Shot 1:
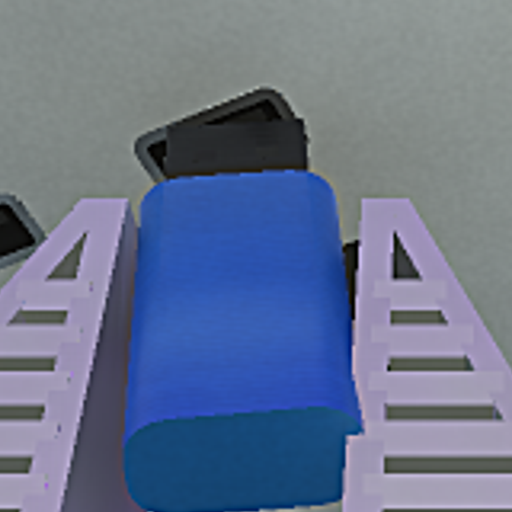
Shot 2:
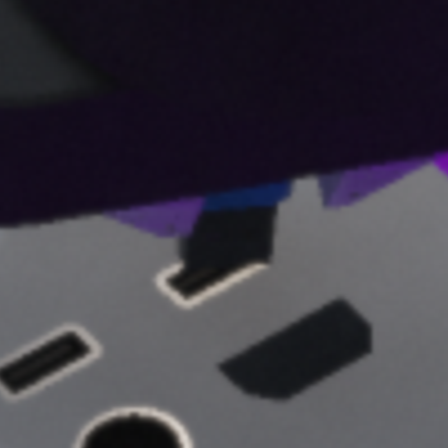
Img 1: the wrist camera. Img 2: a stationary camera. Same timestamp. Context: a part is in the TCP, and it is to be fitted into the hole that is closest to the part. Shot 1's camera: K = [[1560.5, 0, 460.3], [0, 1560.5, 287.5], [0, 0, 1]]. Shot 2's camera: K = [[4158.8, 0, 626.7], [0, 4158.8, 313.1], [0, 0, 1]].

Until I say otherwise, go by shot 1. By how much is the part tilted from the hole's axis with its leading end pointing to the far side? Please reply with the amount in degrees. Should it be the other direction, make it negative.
5.3
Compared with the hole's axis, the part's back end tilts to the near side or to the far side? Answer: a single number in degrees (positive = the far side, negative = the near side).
-5.3
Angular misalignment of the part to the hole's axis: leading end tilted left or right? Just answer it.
Left
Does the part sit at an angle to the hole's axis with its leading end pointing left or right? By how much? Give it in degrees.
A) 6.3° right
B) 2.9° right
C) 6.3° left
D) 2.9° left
C
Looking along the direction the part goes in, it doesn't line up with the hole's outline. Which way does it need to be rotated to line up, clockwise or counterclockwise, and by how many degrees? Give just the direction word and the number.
counterclockwise 24.0
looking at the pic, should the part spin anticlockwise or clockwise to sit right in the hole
anticlockwise
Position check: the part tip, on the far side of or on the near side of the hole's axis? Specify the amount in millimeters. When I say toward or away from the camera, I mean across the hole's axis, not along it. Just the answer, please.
Near side, 1.2 mm
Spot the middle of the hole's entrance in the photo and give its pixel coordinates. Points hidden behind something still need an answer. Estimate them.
[220, 145]
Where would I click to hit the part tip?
[237, 144]
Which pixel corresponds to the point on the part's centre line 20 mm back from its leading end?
[241, 270]
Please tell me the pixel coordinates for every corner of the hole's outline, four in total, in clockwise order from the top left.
[144, 146], [269, 97], [297, 143], [174, 190]
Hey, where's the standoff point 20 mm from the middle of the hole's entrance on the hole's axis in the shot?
[190, 283]
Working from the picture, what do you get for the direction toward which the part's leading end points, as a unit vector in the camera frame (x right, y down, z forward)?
[-0.13, -0.57, 0.81]
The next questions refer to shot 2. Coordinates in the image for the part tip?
[223, 258]
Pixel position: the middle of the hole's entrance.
[212, 269]
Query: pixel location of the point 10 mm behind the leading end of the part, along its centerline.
[230, 200]
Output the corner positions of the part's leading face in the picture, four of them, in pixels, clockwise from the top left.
[176, 250], [264, 243], [271, 265], [183, 272]
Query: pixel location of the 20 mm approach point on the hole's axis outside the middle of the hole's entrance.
[207, 160]
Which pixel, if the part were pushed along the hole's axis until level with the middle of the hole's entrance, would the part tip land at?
[224, 263]
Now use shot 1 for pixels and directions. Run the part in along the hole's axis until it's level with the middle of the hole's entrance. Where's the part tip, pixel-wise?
[239, 137]
